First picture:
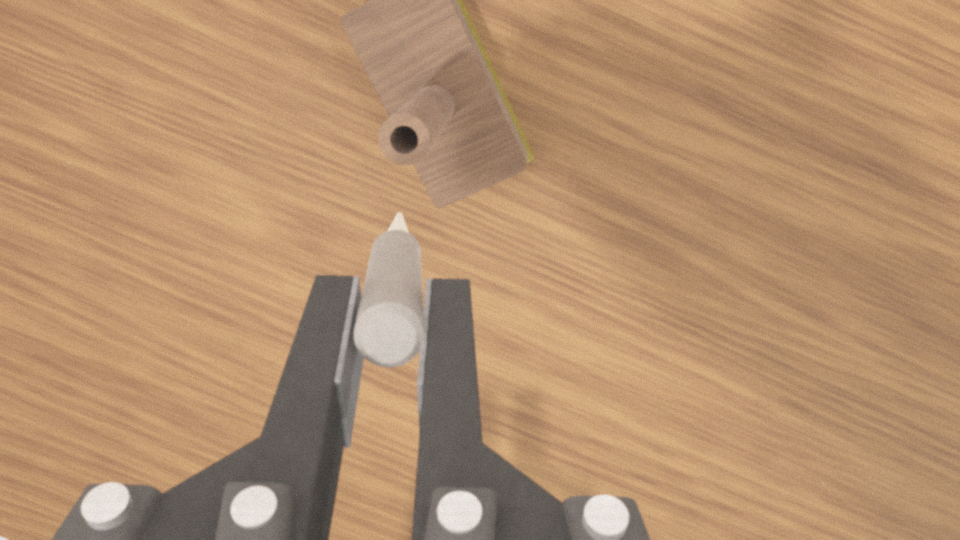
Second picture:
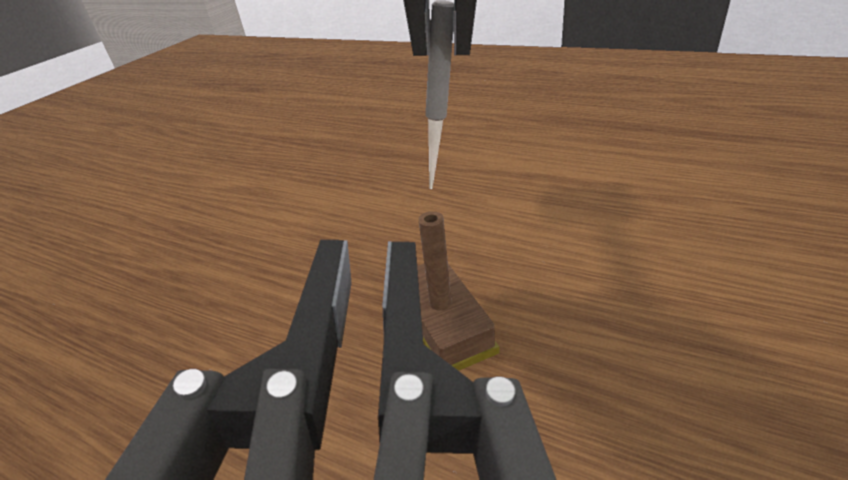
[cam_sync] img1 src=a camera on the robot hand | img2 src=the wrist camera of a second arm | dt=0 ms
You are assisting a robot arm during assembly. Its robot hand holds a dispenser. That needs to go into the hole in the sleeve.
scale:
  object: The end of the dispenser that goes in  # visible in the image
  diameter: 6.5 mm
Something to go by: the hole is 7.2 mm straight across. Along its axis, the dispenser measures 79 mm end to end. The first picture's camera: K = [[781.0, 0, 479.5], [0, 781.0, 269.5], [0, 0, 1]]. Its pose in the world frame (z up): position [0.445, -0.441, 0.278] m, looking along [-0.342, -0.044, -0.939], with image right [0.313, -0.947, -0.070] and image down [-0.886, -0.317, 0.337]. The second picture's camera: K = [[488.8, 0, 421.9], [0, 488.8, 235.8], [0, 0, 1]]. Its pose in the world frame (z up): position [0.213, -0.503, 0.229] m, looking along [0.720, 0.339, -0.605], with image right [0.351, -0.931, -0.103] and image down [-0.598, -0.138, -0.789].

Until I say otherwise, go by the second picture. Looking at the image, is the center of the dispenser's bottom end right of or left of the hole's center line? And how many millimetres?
Right, 1.7 mm

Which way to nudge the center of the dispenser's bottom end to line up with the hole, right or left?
Left

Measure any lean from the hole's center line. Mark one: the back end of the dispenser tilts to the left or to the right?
right

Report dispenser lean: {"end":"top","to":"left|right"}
{"end":"top","to":"right"}

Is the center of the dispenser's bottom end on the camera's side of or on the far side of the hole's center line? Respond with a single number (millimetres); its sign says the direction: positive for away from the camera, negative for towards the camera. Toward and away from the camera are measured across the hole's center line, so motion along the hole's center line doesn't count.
-12.5

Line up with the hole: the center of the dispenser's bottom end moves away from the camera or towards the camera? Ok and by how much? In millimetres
Away, 12.5 mm

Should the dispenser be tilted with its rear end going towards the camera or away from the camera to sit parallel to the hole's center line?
Towards

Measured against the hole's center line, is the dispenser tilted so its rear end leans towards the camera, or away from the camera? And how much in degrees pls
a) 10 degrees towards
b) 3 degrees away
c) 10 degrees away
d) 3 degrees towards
b
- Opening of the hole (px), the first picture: [404, 139]
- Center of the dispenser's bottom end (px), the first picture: [399, 215]
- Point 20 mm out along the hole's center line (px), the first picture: [389, 155]
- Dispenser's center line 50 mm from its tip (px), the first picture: [394, 276]
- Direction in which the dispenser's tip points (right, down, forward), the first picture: [-0.08, -0.27, 0.96]
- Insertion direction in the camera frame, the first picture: [0.07, -0.34, 0.94]
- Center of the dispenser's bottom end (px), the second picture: [430, 188]
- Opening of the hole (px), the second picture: [430, 218]
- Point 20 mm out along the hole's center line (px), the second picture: [427, 185]
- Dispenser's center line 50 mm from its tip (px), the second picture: [438, 79]
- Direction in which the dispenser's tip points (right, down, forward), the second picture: [-0.05, 0.83, 0.55]
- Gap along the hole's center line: 25.9 mm
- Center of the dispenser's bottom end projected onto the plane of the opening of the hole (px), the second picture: [435, 232]
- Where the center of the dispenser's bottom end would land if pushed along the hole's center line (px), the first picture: [416, 187]

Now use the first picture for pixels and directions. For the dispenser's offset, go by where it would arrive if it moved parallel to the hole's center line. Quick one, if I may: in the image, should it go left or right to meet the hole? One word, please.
left

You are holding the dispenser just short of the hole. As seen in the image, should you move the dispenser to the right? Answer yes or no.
No

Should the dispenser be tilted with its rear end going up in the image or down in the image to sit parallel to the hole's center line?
Down

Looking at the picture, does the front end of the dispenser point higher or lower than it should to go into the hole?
lower
